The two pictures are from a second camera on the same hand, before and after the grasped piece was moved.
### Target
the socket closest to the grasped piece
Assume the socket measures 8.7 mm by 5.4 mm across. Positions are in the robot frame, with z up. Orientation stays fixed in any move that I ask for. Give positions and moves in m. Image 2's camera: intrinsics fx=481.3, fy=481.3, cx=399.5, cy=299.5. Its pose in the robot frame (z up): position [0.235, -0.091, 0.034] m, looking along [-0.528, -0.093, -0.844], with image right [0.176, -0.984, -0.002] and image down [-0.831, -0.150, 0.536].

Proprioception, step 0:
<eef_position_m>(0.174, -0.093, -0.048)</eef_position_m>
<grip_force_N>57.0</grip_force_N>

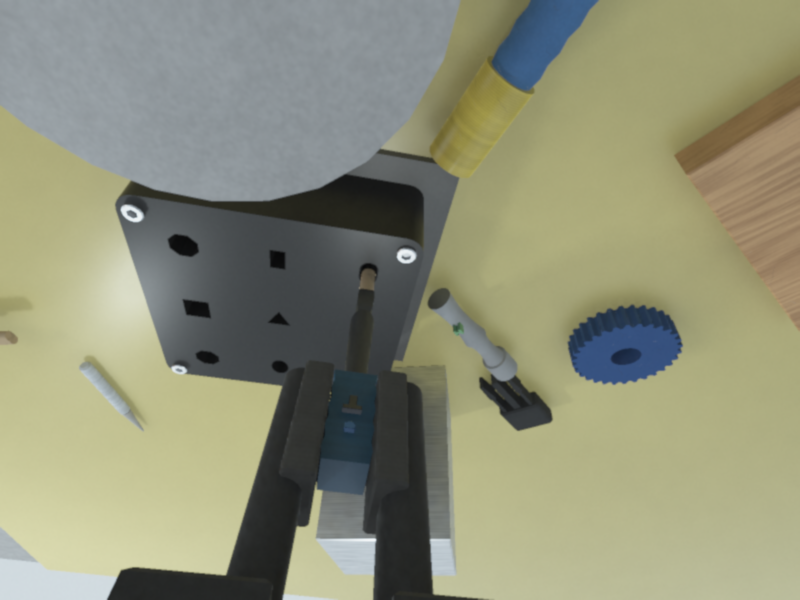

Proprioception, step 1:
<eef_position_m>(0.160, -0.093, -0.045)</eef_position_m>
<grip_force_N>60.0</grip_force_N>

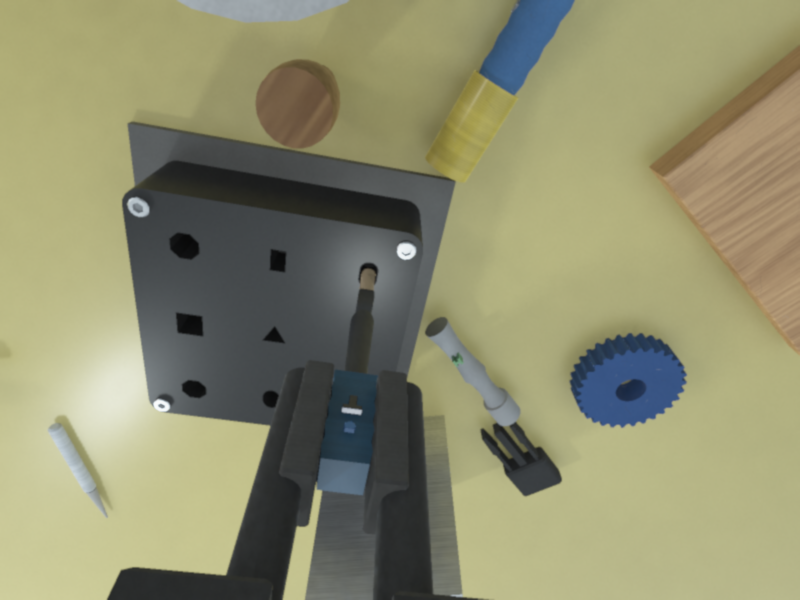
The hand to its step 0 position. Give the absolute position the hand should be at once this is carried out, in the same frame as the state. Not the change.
(0.174, -0.093, -0.048)
